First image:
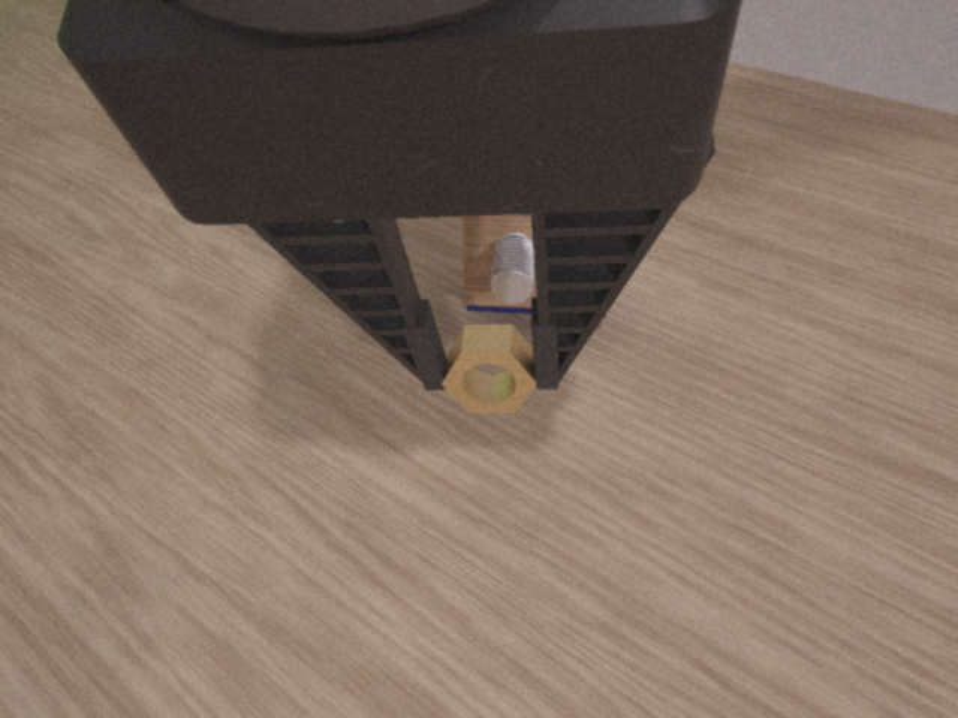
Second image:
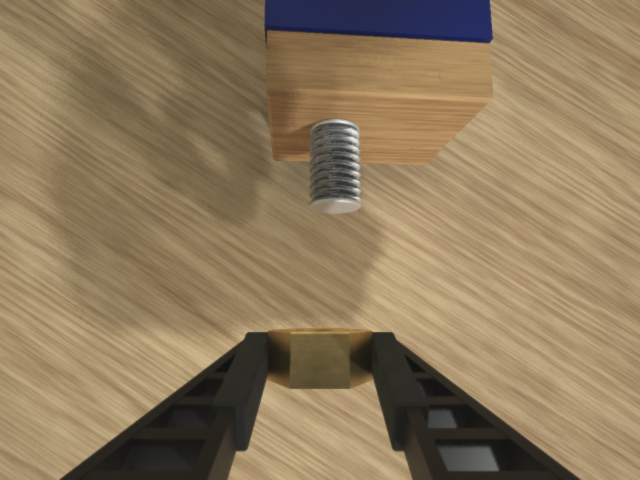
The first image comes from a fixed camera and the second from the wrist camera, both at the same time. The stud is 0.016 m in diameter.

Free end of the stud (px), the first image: (511, 288)
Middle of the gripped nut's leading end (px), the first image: (491, 355)
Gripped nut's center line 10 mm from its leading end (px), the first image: (489, 376)
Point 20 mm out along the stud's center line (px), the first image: (508, 324)
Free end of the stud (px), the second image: (335, 208)
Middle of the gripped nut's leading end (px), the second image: (319, 329)
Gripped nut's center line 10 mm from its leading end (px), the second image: (319, 366)
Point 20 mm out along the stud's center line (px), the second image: (335, 274)
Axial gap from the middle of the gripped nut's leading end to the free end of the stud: 36 mm
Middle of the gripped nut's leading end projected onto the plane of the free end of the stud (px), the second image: (320, 207)
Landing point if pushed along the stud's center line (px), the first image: (498, 288)
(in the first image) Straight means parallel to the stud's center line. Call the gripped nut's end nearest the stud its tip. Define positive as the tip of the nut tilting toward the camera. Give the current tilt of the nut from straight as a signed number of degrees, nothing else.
-2
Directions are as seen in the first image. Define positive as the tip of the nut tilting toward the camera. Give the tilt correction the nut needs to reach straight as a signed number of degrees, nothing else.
2
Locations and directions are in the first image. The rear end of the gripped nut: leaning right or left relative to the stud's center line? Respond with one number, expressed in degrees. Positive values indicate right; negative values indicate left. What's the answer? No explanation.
0
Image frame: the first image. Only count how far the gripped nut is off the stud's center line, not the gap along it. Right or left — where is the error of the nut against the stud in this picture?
Left
